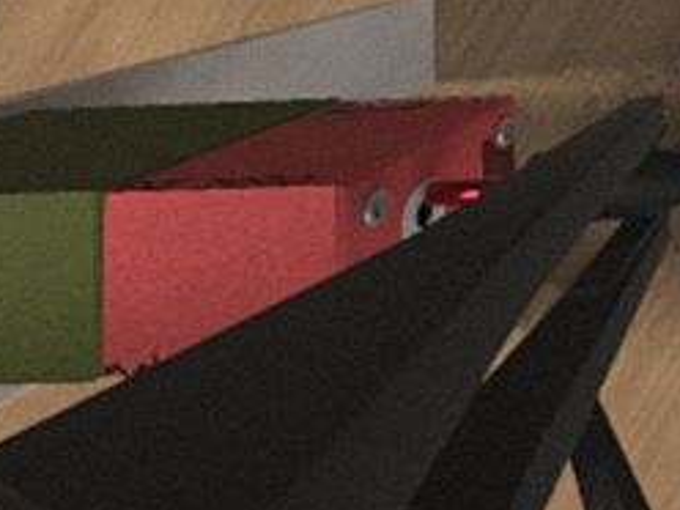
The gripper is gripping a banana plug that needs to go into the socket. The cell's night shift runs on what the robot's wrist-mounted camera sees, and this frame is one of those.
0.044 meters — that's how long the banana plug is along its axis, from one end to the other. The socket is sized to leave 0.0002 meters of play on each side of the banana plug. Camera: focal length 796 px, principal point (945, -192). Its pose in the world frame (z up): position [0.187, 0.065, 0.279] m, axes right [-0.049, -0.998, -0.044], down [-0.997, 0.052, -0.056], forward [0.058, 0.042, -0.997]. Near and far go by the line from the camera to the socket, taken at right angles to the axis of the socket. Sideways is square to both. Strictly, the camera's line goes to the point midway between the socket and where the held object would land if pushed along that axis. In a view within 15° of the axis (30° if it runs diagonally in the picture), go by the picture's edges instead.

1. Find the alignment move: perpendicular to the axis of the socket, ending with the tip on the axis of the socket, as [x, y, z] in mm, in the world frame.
[-3.3, 0.0, -1.0]
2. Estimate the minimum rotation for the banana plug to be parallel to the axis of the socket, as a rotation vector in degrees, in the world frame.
[1, 0, -2]
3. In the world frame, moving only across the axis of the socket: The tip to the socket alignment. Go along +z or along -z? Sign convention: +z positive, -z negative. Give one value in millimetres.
-1.0
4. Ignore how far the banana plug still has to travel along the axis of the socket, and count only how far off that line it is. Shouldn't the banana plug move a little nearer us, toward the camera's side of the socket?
No
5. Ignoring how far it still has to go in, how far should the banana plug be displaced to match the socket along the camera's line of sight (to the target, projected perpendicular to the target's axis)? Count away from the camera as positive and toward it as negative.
+2.2 mm
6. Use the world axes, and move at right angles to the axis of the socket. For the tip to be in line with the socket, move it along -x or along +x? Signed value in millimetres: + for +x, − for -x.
-3.3
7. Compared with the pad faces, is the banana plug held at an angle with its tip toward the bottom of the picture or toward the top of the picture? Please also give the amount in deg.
1° down
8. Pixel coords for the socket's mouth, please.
(424, 212)
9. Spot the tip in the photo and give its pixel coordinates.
(429, 194)
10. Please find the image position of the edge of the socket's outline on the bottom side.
(421, 227)
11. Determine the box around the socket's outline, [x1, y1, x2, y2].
[415, 198, 433, 227]
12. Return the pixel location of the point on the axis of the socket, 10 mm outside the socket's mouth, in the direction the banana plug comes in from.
(483, 210)
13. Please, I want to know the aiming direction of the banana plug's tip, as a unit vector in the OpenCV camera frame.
[-0.99, 0.09, 0.06]
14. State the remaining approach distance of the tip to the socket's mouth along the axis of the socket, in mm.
1.7 mm
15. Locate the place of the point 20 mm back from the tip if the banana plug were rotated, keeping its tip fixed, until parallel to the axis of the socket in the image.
(548, 190)
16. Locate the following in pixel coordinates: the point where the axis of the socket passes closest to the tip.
(434, 212)
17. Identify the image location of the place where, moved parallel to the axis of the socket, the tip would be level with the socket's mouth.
(419, 194)
